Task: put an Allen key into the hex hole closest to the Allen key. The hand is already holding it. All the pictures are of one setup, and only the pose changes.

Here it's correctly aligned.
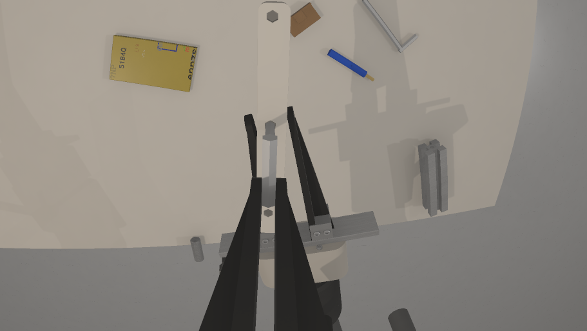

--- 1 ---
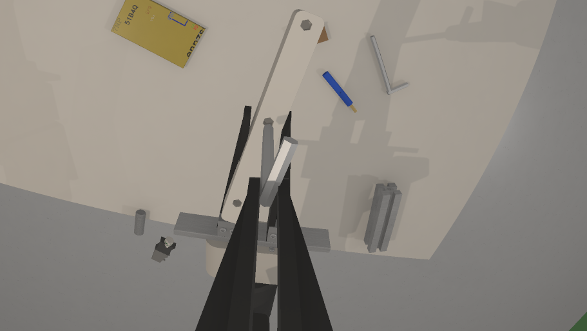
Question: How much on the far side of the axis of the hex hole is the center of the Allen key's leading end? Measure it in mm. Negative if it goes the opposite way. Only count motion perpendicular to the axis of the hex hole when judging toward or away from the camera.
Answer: 0

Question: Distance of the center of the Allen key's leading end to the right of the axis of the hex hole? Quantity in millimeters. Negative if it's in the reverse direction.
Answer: 0
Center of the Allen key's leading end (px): (268, 128)
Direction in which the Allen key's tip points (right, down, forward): [0.02, -0.45, 0.89]

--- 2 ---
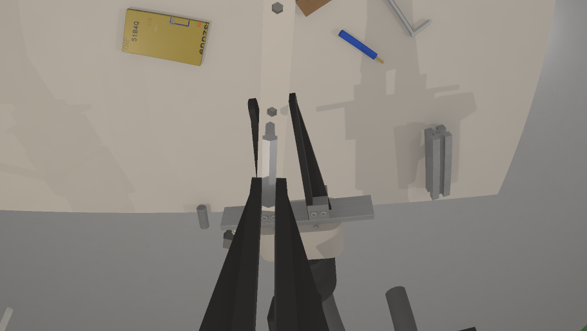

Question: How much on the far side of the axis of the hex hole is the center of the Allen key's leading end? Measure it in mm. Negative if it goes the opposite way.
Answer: 4
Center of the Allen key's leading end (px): (270, 126)
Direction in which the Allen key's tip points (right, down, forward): [0.03, -0.47, 0.88]

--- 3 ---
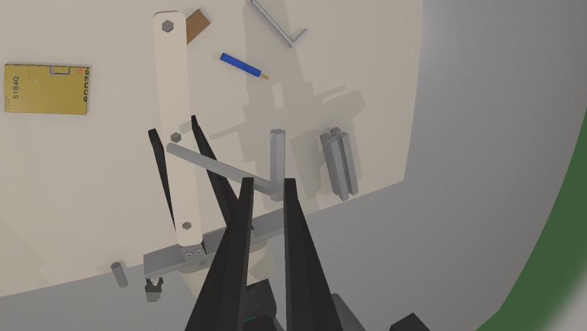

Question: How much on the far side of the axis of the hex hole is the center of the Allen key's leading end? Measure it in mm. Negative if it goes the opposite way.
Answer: 0

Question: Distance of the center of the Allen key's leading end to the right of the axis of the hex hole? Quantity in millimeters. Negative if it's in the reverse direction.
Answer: -4
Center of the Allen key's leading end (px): (169, 147)
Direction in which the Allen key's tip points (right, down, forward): [-0.76, -0.27, 0.59]

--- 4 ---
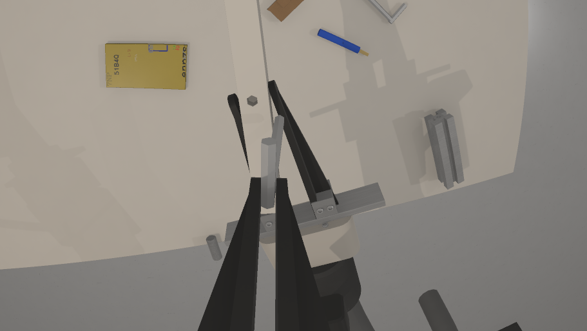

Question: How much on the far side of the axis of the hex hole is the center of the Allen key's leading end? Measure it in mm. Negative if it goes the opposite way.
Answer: 9

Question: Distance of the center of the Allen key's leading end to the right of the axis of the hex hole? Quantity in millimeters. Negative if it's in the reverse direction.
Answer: 17
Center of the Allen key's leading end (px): (279, 119)
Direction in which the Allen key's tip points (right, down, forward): [0.11, -0.53, 0.84]

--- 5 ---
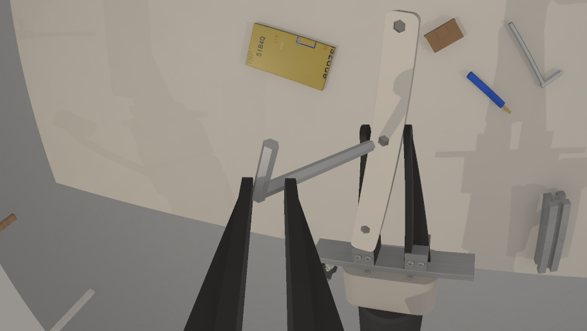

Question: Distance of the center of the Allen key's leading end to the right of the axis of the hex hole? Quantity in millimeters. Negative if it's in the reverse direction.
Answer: -5
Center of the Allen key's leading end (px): (371, 145)
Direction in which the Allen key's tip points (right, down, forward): [0.81, -0.29, 0.52]

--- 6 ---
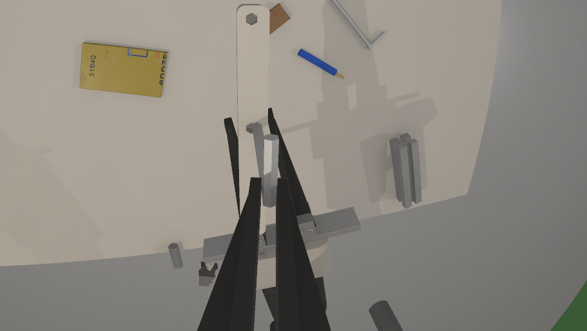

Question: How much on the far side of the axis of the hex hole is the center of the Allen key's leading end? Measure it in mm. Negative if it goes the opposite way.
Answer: -1

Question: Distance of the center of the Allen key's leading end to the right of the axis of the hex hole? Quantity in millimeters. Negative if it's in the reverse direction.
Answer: 3
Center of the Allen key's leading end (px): (256, 126)
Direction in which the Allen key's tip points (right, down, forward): [-0.08, -0.47, 0.88]
